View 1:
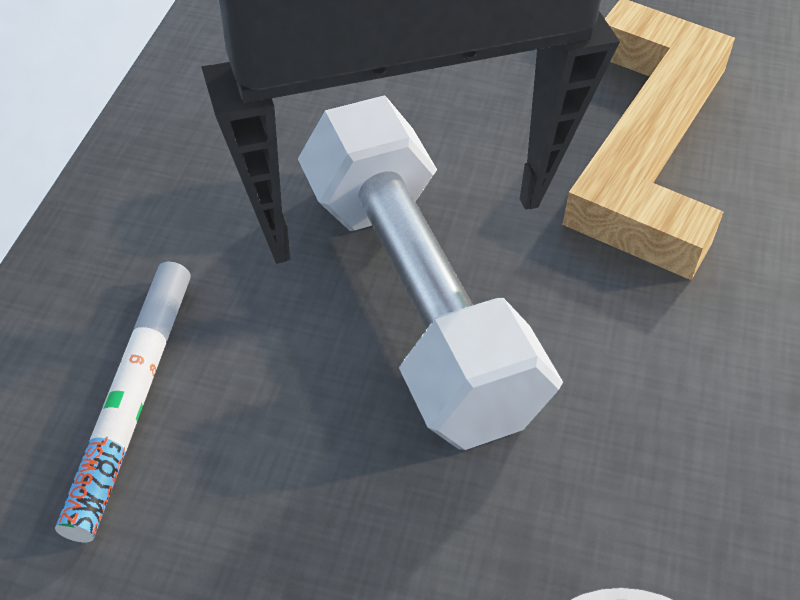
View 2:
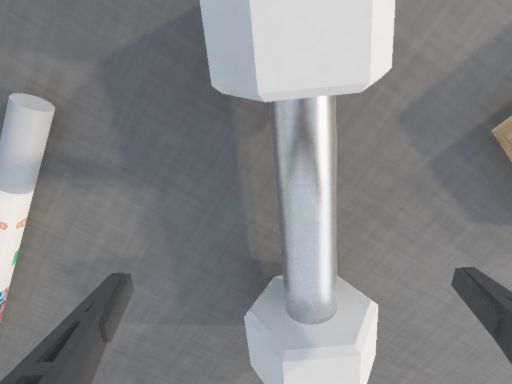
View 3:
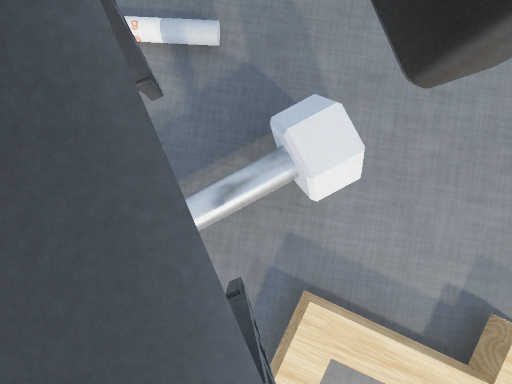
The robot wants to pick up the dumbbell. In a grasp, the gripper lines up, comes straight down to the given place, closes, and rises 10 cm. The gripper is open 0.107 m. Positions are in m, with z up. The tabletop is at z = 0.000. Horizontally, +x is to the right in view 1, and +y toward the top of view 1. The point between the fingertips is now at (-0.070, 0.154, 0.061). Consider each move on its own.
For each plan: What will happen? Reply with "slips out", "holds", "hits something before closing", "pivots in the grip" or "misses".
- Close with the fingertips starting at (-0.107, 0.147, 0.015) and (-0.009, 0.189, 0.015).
holds
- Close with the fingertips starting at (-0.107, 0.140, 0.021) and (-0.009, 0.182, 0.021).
holds
